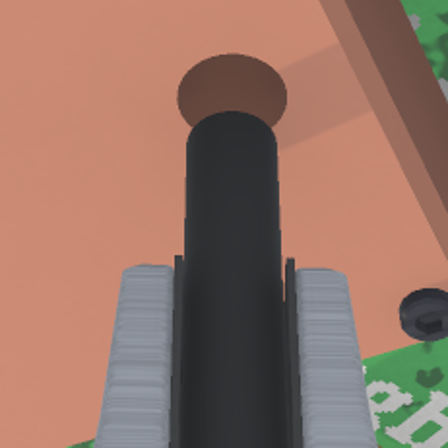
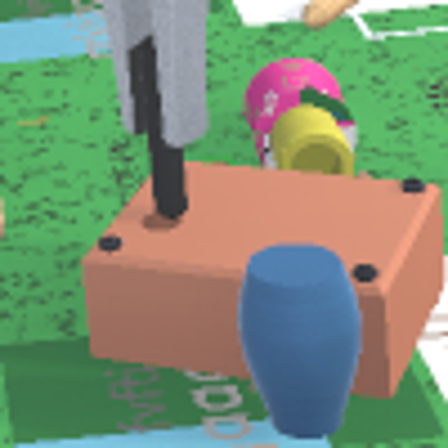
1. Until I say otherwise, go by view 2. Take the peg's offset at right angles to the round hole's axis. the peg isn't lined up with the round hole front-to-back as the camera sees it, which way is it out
back, away from the camera
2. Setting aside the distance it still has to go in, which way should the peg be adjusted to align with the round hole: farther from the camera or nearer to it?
Nearer
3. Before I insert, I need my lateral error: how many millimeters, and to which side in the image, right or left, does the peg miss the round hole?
2.8 mm, right
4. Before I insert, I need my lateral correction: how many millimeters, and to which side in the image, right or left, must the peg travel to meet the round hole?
2.8 mm, left
